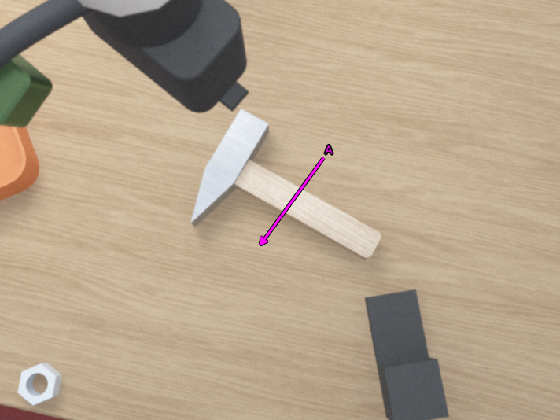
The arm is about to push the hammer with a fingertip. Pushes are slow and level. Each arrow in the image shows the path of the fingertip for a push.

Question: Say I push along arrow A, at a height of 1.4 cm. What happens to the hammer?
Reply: It slides, and turns clockwise by about 45° (seen from above).
